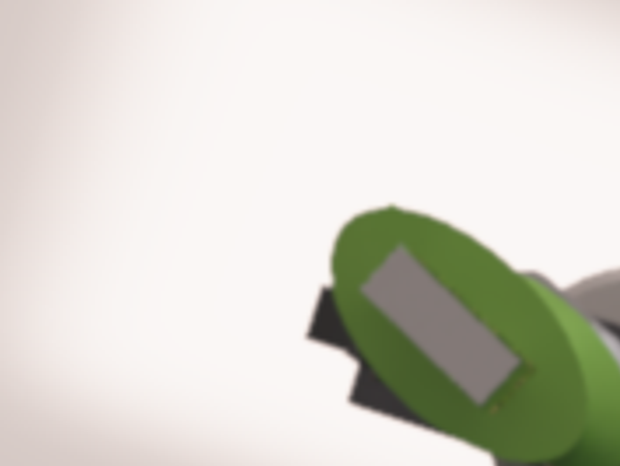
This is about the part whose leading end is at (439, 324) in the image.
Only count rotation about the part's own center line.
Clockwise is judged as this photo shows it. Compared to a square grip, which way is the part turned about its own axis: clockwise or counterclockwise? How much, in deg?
25 deg clockwise
